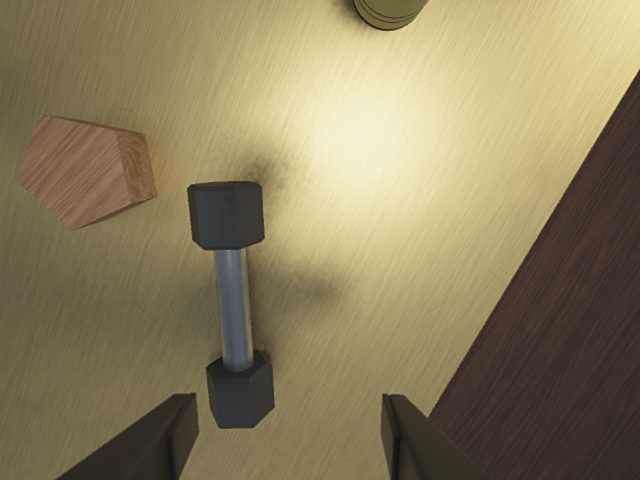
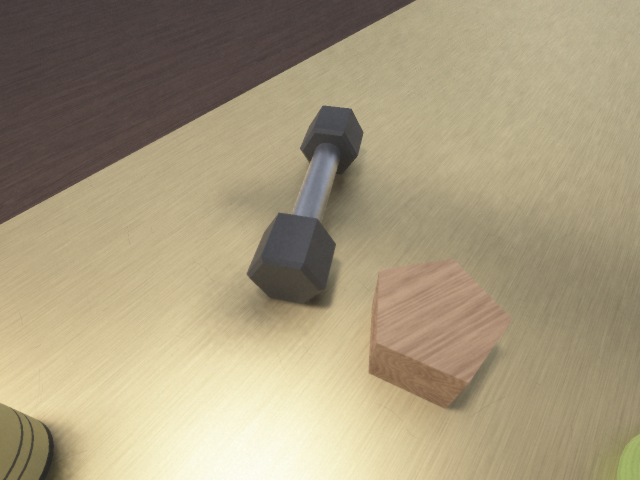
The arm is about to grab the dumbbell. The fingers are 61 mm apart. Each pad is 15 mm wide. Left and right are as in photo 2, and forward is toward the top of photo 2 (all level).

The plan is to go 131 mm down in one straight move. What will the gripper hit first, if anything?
Nothing
